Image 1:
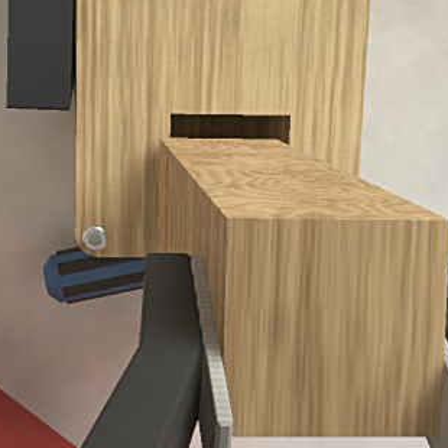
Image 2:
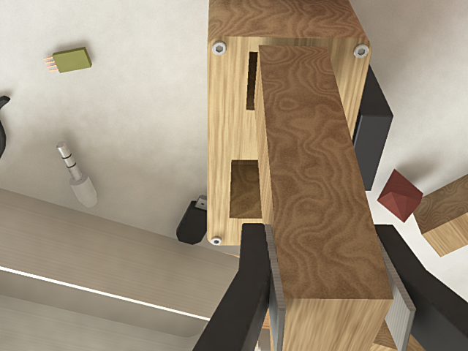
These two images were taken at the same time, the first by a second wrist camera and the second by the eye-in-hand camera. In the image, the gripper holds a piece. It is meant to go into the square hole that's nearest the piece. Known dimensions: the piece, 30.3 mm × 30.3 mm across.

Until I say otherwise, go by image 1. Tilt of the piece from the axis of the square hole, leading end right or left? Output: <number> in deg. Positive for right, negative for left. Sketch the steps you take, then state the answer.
Leading end at [216, 196]
50 mm back along its center line: [247, 230]
If it were straight, that would be at [245, 251]
The difference has a component of 1.7 px right
At about 4.72 px/mm, that's 1.7 / 4.72 = 0.4 mm
Its back end leans asin(0.4 / 50) = 0° that way
=> 0
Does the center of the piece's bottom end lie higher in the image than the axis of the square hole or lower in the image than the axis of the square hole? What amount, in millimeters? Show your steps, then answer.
Leading end at [216, 196], square hole at [228, 173]
Gap along the axis ≈ 2.7 mm
Pushed straight in, it lands at [215, 194]
Its miss has a component of 21.0 px down in the image
Scale that way ≈ 3.74 px/mm
Offset = 21.0 / 3.74 = 5.6 mm
=> lower, 5.6 mm
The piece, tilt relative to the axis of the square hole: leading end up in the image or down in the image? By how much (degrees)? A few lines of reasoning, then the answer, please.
Leading end at [216, 196]
50 mm back along its center line: [247, 230]
If it were straight, that would be at [245, 251]
The difference has a component of 20.5 px up in the image
At about 4.58 px/mm, that's 20.5 / 4.58 = 4.5 mm
Its back end leans asin(4.5 / 50) = 5° that way, so its leading end points down in the image
=> down, 5 deg
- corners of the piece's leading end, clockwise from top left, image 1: [159, 138], [276, 139], [273, 254], [157, 253]
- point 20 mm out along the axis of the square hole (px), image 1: [239, 190]
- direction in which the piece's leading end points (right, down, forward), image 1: [-0.04, -0.11, 0.99]
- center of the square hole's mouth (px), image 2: [280, 82]
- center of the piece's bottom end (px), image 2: [289, 74]
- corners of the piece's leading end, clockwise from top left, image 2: [258, 45], [327, 46], [316, 102], [254, 100]
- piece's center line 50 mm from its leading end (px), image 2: [300, 147]
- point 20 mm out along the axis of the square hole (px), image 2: [284, 105]
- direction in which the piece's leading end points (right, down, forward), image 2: [-0.01, -0.71, 0.70]
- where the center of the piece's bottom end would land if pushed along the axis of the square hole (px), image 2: [288, 72]
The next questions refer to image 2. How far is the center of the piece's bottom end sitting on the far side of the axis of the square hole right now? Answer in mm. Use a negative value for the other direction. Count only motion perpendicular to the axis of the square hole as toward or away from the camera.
-4.7
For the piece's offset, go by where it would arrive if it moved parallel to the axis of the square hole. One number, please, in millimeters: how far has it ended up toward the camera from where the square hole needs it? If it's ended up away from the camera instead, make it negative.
+4.7 mm
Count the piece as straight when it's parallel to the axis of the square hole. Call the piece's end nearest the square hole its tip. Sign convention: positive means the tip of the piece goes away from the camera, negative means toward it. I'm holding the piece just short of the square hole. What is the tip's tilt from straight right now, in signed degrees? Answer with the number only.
-5
